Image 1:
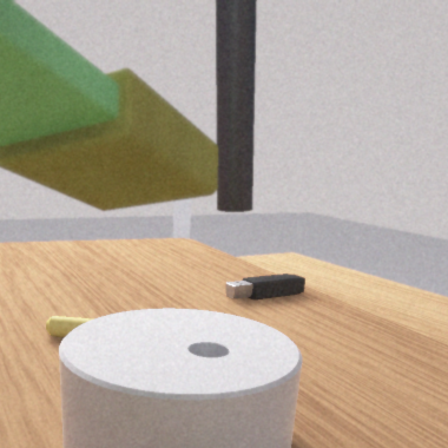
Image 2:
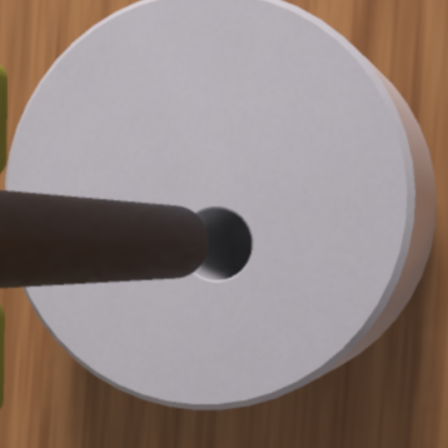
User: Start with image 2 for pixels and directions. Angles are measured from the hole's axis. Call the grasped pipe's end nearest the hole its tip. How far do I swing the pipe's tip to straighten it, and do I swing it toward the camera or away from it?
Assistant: 4.7°, away from the camera
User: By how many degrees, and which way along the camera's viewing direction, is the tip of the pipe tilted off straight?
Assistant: 4.7° toward the camera
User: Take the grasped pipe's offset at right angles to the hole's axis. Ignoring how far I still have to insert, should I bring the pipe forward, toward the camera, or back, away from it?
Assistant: I should bring it back.
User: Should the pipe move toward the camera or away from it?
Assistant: away
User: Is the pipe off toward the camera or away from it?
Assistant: toward
